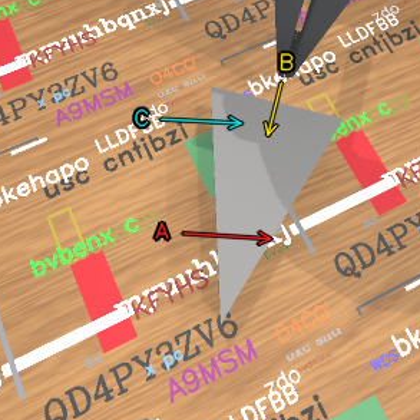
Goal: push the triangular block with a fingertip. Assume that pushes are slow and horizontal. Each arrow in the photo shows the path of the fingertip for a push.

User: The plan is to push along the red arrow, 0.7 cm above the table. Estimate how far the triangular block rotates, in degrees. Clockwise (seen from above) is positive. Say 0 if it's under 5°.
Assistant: -43
